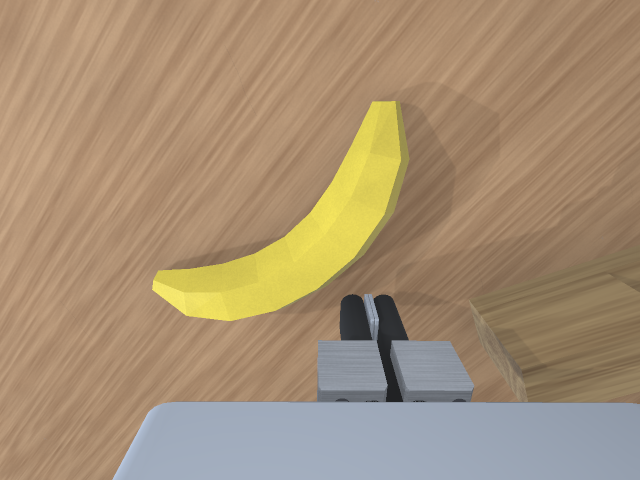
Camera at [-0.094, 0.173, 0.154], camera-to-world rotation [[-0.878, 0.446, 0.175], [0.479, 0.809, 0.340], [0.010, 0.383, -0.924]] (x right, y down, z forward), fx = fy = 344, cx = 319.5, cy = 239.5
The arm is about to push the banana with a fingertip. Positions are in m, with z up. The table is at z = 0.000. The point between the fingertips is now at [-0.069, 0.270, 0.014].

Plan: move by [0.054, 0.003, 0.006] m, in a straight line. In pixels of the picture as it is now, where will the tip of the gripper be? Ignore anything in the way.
[271, 370]

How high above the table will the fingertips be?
0.020 m

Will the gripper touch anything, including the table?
No.

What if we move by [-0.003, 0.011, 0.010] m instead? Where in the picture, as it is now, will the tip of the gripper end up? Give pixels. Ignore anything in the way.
[386, 341]

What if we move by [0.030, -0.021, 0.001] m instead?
[290, 309]

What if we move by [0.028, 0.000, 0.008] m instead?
[315, 348]

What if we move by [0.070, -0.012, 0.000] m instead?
[231, 354]
